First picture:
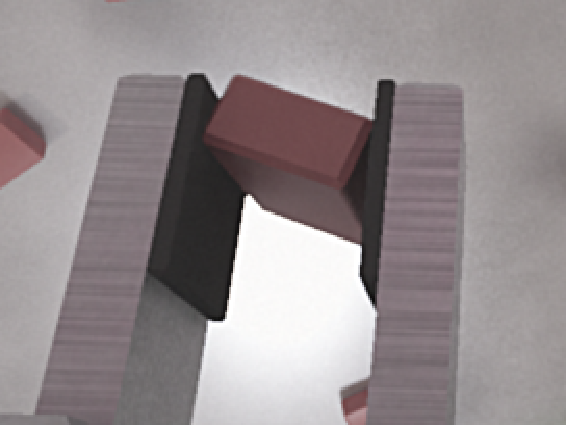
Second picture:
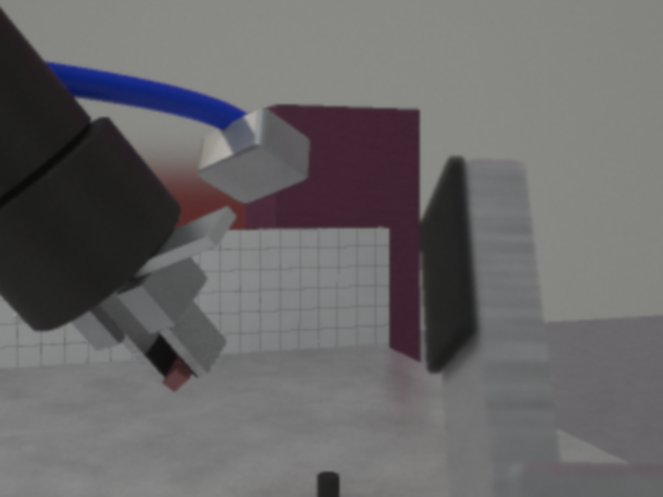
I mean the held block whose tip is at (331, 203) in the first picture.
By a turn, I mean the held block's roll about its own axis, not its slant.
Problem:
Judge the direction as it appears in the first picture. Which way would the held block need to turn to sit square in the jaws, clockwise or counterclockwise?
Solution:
Counterclockwise
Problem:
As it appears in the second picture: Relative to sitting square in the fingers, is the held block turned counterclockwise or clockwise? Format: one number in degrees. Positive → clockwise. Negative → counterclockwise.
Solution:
-19
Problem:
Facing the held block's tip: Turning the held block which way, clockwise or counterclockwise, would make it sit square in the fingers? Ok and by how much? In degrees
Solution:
Clockwise, 19°
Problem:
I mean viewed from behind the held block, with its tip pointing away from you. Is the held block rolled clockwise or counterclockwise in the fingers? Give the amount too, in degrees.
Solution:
Clockwise, 19°
